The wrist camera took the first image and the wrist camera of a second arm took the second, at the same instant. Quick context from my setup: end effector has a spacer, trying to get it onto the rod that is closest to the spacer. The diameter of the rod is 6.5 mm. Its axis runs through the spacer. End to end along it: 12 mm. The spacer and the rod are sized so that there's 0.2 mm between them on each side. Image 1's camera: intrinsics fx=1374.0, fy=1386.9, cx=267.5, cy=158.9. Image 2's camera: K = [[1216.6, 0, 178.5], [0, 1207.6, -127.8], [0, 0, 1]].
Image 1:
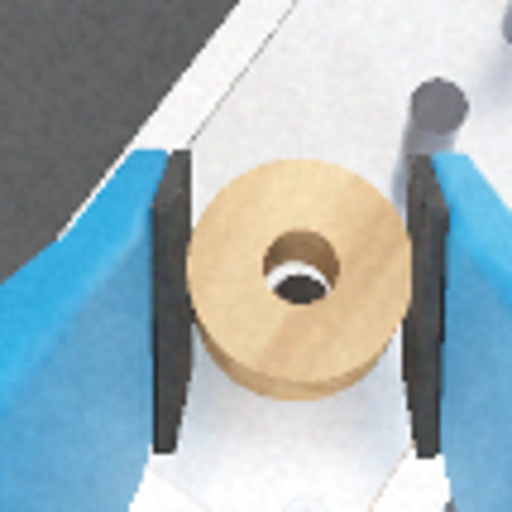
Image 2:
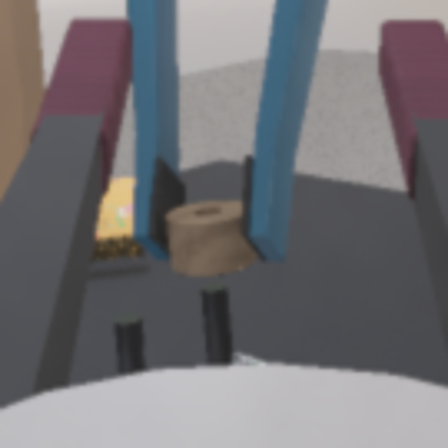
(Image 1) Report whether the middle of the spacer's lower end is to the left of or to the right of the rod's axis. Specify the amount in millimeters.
0 mm
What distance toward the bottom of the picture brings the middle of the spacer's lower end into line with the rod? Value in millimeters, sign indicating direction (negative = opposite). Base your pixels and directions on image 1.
-1
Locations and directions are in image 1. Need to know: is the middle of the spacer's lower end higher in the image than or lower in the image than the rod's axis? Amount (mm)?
Lower, 1 mm
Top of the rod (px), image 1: [299, 304]
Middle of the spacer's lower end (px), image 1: [295, 297]
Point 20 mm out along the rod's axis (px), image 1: [302, 255]
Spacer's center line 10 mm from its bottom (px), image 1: [299, 273]
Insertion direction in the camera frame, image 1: [0.01, 0.32, 0.95]
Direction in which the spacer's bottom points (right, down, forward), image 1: [-0.02, 0.32, 0.95]
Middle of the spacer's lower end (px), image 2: [214, 263]
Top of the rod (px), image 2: [214, 286]
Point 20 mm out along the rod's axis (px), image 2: [206, 204]
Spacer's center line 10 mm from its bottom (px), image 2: [209, 222]
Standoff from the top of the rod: 6 mm
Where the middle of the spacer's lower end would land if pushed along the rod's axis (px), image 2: [216, 285]
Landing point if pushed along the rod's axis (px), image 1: [294, 309]
